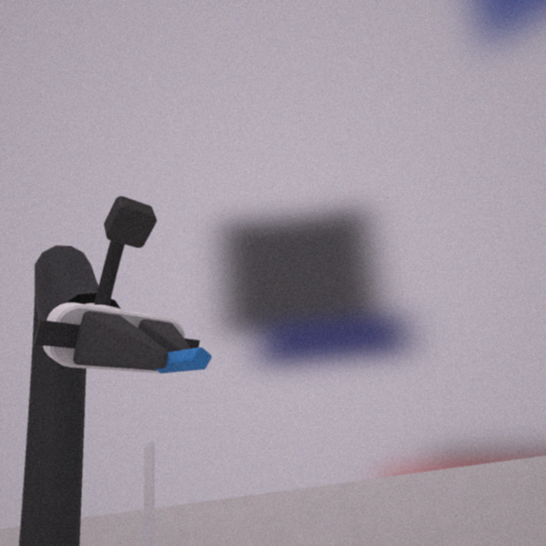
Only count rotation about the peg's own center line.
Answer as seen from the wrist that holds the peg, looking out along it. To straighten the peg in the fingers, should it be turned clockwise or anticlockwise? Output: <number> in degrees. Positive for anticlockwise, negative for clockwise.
-30

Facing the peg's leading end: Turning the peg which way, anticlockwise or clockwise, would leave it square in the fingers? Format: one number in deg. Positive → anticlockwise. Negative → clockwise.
+30

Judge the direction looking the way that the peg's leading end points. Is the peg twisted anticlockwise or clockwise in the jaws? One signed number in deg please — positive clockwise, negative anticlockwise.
-30

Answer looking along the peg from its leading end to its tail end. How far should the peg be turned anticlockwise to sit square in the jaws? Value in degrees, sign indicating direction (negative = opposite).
+30
